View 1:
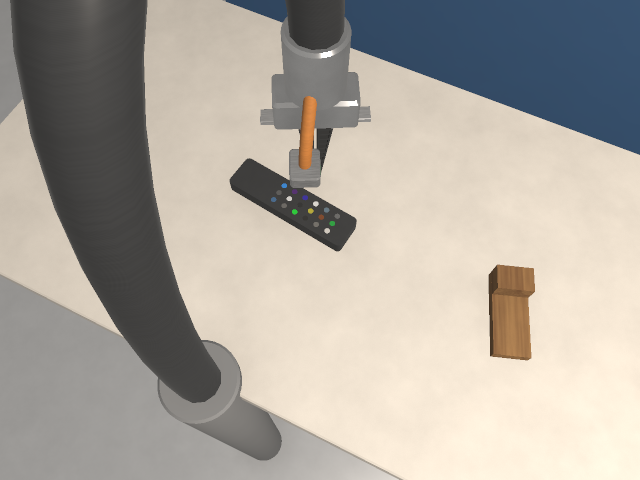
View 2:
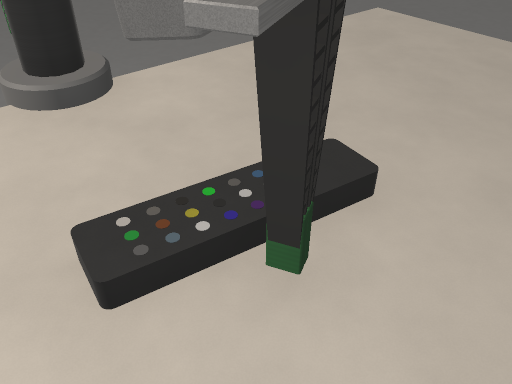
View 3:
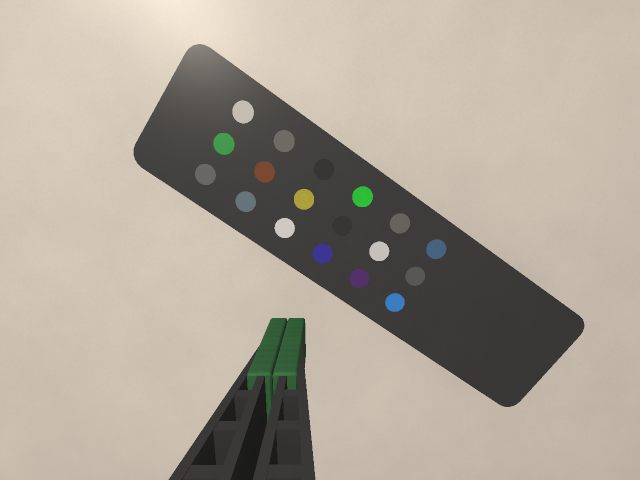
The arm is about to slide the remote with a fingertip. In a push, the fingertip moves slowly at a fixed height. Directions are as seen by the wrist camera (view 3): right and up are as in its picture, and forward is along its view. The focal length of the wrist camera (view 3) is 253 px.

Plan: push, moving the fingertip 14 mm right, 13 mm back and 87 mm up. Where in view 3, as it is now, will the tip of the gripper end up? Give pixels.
(324, 100)

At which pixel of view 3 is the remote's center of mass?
(365, 241)

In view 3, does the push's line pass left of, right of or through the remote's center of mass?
Left of it

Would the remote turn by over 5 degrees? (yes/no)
yes

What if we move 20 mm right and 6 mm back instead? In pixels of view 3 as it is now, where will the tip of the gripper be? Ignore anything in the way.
(340, 343)
